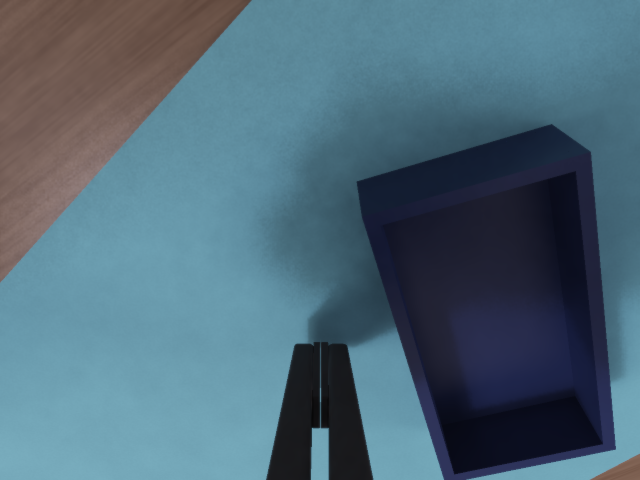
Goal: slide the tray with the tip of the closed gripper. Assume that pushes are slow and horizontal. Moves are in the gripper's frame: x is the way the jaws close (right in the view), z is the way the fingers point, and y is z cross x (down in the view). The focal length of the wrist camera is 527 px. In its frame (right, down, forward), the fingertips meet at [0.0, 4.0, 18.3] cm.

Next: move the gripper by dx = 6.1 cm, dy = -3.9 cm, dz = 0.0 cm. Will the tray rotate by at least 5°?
Yes

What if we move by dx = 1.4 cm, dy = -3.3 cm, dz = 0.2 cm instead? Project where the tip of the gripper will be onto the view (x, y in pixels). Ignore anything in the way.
[364, 270]
